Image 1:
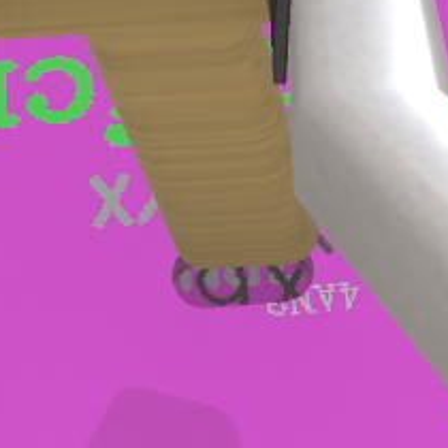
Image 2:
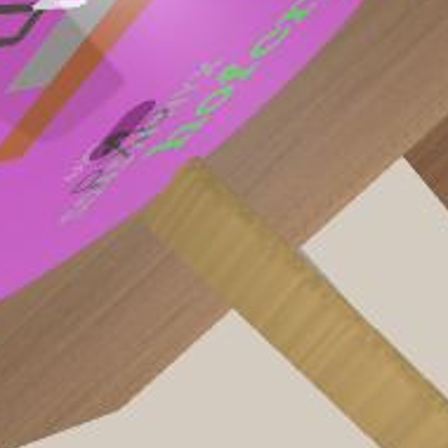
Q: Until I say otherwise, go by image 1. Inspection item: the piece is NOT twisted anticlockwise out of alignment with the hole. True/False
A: True
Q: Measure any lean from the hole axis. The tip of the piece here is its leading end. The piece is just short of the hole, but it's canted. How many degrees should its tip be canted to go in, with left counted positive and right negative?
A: +9°
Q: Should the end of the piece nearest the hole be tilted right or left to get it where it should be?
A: left
